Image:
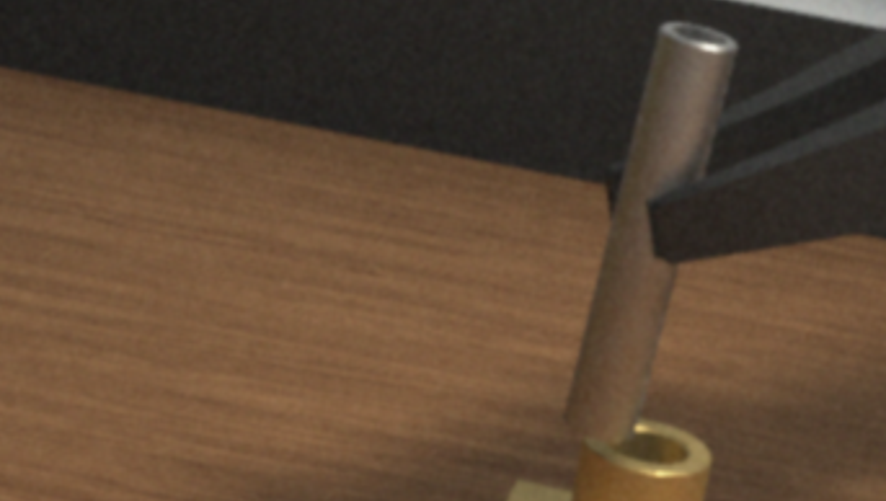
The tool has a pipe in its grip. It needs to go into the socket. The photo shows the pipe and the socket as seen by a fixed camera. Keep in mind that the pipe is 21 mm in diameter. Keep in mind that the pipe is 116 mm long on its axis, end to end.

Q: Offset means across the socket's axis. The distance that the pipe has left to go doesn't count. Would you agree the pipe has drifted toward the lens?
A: Yes

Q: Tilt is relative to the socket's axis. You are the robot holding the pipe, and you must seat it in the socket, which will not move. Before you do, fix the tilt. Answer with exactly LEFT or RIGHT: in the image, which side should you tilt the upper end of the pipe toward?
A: LEFT

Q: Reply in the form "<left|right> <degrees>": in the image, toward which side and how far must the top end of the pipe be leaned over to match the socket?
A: left 3

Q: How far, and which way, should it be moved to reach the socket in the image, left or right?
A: 14.8 mm right

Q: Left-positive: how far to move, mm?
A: -14.8 mm

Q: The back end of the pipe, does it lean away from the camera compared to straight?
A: No

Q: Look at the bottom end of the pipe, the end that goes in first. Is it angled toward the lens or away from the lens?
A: away
